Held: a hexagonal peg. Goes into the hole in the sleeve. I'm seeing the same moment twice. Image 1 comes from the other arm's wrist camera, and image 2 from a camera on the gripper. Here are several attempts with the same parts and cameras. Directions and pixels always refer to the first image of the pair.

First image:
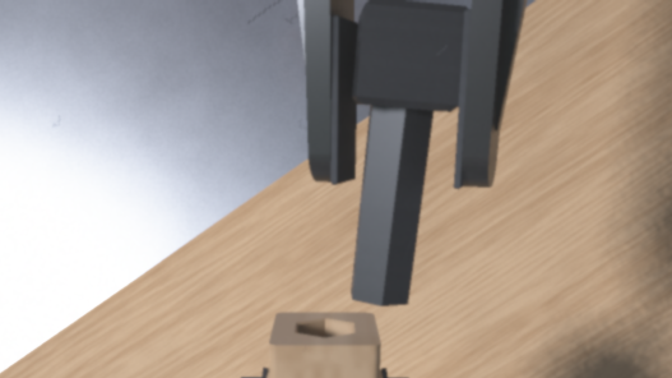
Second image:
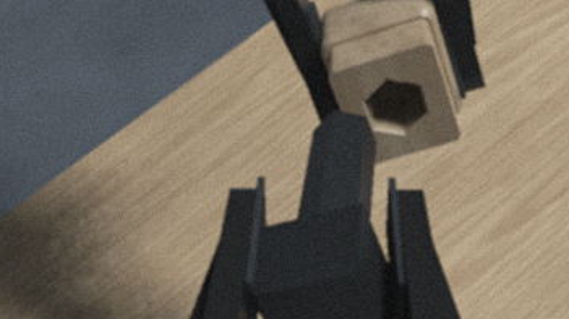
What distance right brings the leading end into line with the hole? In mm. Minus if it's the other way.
-9
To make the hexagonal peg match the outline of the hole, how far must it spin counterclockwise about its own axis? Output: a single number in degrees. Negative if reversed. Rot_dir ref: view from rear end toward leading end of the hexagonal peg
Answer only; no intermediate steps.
-1
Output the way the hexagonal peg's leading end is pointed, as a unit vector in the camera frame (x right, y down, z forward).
[-0.08, 0.94, 0.34]

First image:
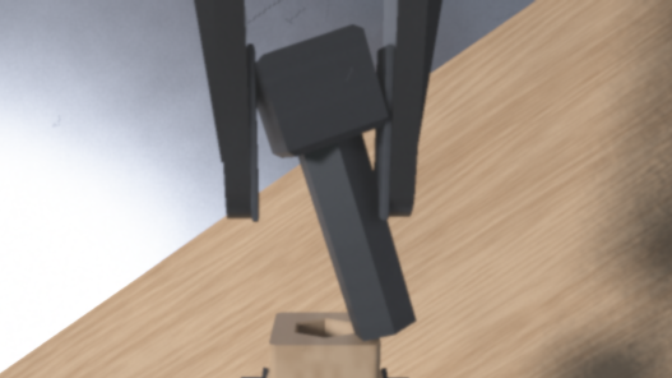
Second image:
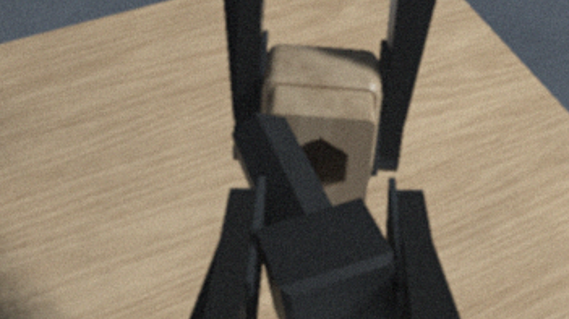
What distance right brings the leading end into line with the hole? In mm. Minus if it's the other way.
-10
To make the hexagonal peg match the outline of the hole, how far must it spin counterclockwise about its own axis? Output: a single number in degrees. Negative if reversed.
-13
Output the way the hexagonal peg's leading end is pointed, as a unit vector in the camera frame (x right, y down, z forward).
[0.31, 0.90, 0.32]

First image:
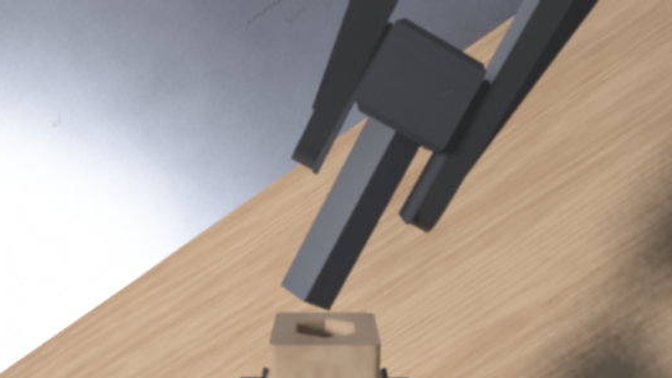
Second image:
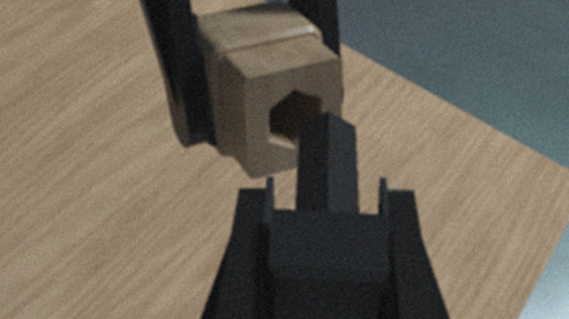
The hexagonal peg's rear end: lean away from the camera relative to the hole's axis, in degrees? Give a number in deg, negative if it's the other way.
0
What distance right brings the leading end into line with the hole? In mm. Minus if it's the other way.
3
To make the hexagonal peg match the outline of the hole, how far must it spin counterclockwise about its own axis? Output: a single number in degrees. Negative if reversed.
3
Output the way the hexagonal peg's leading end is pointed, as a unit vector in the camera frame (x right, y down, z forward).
[-0.47, 0.83, 0.31]

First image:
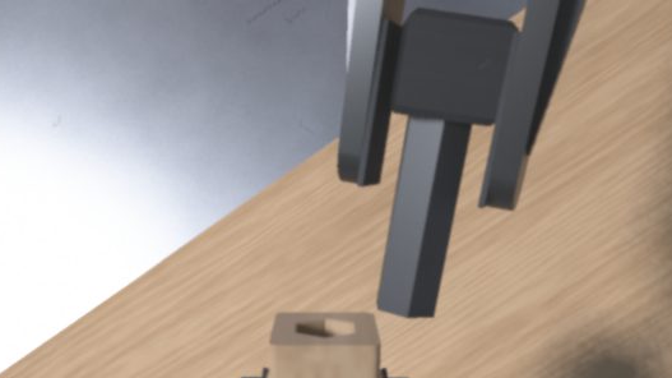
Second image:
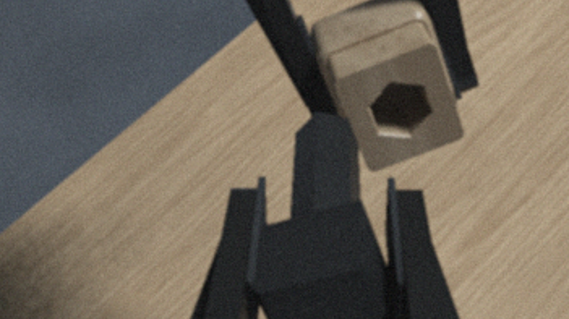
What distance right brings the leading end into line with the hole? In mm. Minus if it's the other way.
-13
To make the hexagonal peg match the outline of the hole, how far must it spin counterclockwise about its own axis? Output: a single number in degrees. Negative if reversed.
1
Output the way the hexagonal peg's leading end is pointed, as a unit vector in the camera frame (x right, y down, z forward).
[-0.13, 0.93, 0.34]
